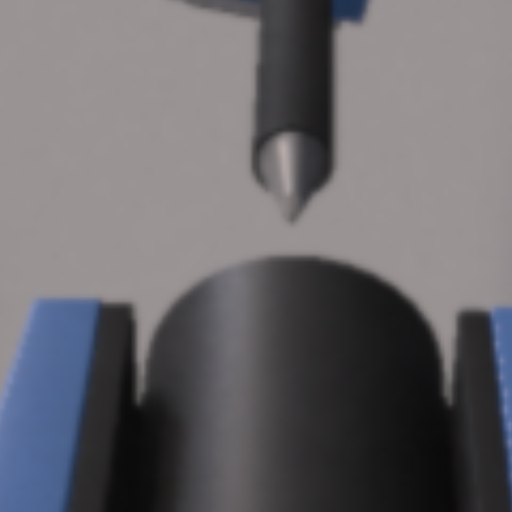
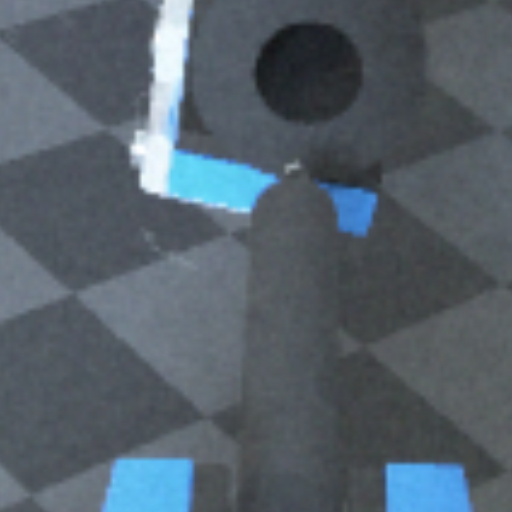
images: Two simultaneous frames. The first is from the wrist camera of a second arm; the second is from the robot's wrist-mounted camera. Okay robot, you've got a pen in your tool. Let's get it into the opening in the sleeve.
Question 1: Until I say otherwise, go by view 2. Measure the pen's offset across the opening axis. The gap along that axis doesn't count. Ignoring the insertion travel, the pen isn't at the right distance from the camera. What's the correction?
Move it farther from the camera.
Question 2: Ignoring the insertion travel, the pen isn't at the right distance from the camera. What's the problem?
It's too close to the camera.
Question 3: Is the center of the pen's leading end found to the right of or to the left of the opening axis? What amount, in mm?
Left, 1 mm
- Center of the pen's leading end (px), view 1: [291, 219]
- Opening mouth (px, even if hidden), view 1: [294, 379]
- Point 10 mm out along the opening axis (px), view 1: [296, 305]
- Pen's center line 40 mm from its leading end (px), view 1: [297, 10]
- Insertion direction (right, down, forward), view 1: [-0.01, 0.65, -0.76]
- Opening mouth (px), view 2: [308, 73]
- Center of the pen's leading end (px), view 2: [295, 166]
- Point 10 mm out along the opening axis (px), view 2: [308, 119]
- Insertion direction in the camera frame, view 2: [0.01, -0.66, 0.75]
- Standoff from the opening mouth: 21 mm
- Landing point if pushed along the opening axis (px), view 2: [297, 65]
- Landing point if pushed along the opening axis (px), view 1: [288, 365]
